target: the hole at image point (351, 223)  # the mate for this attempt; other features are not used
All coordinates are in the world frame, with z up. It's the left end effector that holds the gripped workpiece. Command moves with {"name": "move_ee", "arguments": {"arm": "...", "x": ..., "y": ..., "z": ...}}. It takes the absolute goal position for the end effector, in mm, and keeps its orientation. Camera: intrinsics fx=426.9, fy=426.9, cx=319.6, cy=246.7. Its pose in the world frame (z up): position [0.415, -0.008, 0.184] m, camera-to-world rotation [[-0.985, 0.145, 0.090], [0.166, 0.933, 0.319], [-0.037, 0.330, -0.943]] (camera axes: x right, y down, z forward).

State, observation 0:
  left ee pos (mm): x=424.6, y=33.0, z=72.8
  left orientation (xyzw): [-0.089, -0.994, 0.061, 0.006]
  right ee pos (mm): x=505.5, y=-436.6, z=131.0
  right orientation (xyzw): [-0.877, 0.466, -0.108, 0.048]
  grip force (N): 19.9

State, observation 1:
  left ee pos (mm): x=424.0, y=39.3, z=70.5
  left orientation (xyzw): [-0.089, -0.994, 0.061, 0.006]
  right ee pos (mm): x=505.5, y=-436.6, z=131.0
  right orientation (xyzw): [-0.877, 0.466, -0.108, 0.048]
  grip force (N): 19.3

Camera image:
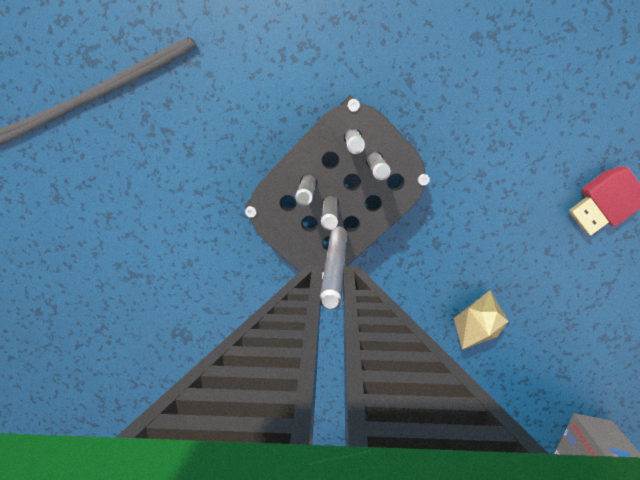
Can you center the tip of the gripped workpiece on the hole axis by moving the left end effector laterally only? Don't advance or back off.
{"name": "move_ee", "arguments": {"arm": "left", "x": 419.5, "y": 43.8, "z": 70.5}}
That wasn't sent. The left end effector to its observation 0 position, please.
{"name": "move_ee", "arguments": {"arm": "left", "x": 424.6, "y": 33.0, "z": 72.8}}
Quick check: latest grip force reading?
19.3 N
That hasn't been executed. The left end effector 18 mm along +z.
{"name": "move_ee", "arguments": {"arm": "left", "x": 424.0, "y": 39.3, "z": 88.5}}
